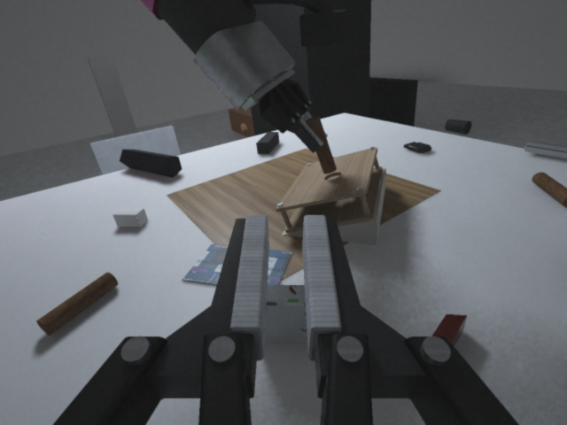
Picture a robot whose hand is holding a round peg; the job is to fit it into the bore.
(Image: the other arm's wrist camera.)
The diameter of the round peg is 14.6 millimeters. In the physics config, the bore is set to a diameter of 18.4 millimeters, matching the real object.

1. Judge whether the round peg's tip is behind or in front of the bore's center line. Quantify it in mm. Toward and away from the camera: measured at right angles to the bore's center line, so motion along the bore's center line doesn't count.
Can't tell exactly from this view: somewhere between 10.0 mm in front and 4.0 mm behind. A closer look or another angle would help.
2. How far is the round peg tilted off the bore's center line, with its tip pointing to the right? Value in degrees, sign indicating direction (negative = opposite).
0
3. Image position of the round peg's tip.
(330, 170)
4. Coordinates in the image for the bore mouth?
(332, 176)
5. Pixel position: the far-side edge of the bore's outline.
(332, 173)
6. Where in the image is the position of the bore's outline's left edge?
(324, 178)
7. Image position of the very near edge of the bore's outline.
(333, 178)
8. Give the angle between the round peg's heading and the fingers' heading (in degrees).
22°
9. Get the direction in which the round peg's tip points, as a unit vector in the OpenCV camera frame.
[0.36, 0.86, 0.37]
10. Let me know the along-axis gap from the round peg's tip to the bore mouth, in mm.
6.4 mm
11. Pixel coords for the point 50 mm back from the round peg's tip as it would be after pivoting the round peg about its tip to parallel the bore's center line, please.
(314, 125)
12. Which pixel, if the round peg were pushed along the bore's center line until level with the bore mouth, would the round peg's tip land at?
(331, 176)
